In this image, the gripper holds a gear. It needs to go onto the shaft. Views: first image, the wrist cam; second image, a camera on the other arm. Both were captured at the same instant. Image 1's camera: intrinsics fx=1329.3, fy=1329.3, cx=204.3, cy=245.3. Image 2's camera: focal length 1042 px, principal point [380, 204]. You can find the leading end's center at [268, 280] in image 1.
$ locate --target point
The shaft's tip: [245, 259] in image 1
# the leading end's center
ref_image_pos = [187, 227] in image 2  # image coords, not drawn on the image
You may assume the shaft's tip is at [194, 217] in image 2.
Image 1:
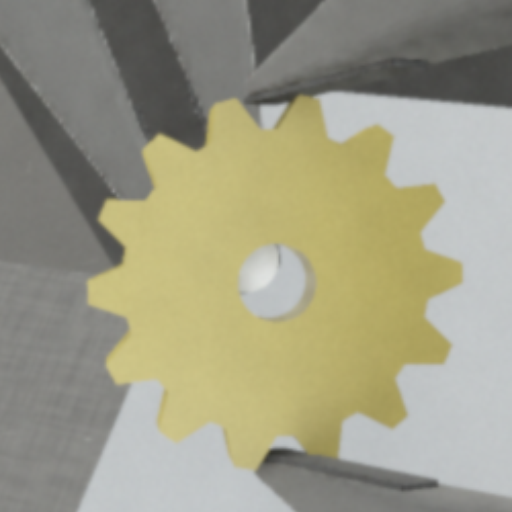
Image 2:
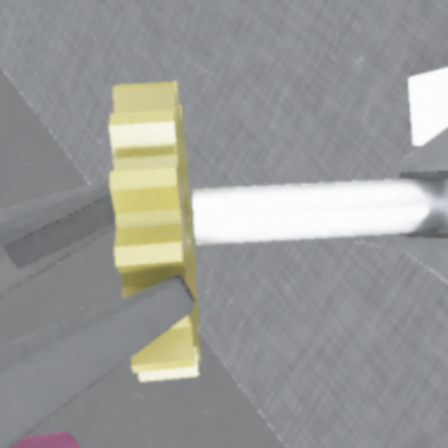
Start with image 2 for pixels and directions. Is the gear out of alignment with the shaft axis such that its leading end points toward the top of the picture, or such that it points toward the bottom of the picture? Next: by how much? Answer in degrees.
Up, 1 deg
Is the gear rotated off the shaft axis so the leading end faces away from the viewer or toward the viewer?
Toward
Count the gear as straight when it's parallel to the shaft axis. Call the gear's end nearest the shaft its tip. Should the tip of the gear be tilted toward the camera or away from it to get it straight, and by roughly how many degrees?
Away from the camera, 2°
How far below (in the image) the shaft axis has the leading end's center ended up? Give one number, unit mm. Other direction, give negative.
1.4
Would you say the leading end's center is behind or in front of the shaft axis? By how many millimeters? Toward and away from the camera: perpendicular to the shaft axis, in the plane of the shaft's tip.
Behind, 3.4 mm
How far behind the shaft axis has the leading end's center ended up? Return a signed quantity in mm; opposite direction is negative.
3.4
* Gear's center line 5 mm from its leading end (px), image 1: [273, 281]
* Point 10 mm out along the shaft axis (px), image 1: [251, 259]
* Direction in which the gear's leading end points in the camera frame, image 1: [-0.07, -0.01, 1.00]
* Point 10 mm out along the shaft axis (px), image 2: [124, 220]
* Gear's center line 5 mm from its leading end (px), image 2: [153, 230]
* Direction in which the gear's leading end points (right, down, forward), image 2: [0.99, -0.08, 0.14]
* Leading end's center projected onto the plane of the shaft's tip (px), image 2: [195, 227]
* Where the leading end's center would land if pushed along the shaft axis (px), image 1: [267, 279]
